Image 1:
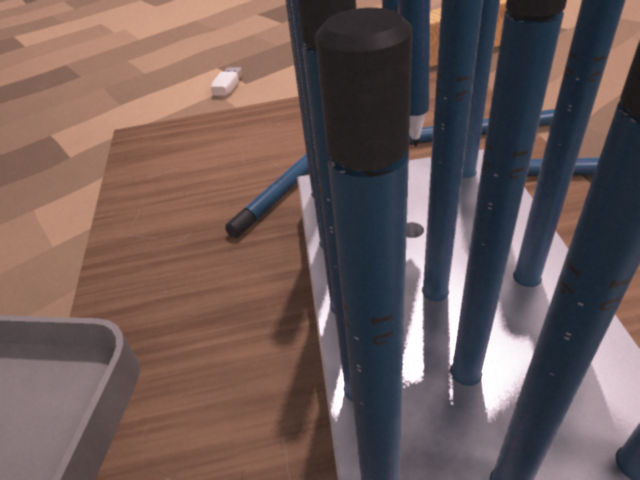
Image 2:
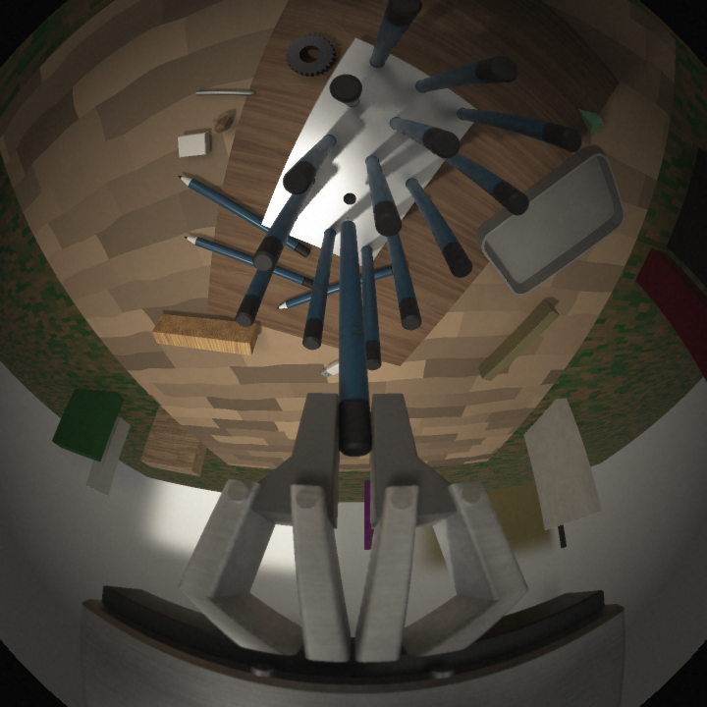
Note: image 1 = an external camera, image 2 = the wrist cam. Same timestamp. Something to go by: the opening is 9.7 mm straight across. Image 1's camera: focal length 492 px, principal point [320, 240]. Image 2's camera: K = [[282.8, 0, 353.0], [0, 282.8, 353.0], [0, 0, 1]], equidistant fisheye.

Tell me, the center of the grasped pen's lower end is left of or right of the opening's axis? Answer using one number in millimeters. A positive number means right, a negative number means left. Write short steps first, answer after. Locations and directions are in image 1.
Leading end at [415, 146], opening at [412, 230]
Gap along the axis ≈ 39.5 mm
Pushed straight in, it lands at [412, 229]
Its miss has a component of 0.4 px right
Scale that way ≈ 2.5 px/mm
Offset = 0.4 / 2.5 = 0.2 mm
Final answer: 0.2
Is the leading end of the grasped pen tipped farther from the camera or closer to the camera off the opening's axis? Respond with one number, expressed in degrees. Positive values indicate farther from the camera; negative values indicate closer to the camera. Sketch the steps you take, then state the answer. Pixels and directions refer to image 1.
Leading end at [415, 146]
30 mm back along its center line: [414, 64]
If it were straight, that would be at [419, 63]
The difference has a component of 0.5 px closer to the camera
At about 1.37 px/mm, that's 0.5 / 1.37 = 0.4 mm
Its back end leans asin(0.4 / 30) = 1° that way, so its leading end points farther from the camera
Final answer: 1
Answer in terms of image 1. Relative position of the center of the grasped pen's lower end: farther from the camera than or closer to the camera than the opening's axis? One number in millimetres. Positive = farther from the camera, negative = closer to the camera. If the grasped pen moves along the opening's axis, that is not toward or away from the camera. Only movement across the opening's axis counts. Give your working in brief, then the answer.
Image 1: leading end at [415, 146], opening at [412, 230]
Image 2: leading end at [347, 218], opening at [349, 198]
Let g be the gap along the axis, d the offset away from image 1's camera, and s the offset to the right in image 1
s ≈ 0.2 mm
In image 1 it looks 29.6 mm out along the axis: 0.75 g + 0.67 d = 29.6
In image 2 it looks -0.3 mm across the axis (right is positive): -0.64 d - 0.77 s = -0.3
Solving: g = 39.3 mm, d = 0.2 mm
Final answer: 0.2
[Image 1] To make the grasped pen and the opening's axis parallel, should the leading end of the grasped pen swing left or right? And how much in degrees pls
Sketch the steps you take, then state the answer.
Leading end at [415, 146]
30 mm back along its center line: [414, 64]
If it were straight, that would be at [419, 63]
The difference has a component of 4.1 px left
At about 3.27 px/mm, that's 4.1 / 3.27 = 1.3 mm
Its back end leans asin(1.3 / 30) = 2° that way, so its leading end points right
Final answer: left, 2 deg
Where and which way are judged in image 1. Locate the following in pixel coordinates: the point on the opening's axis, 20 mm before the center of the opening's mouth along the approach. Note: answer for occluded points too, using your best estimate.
[413, 190]
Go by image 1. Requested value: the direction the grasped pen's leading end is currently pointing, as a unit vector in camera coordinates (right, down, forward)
[0.14, 0.72, 0.68]
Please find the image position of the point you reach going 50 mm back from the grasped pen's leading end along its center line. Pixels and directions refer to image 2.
[349, 258]
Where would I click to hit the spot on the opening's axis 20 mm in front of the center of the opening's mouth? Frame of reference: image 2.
[349, 207]
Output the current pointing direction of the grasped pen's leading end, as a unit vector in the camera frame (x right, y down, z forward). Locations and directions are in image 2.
[-0.03, -0.77, 0.64]
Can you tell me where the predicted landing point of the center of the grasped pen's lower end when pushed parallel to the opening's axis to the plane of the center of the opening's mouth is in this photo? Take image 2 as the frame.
[349, 198]
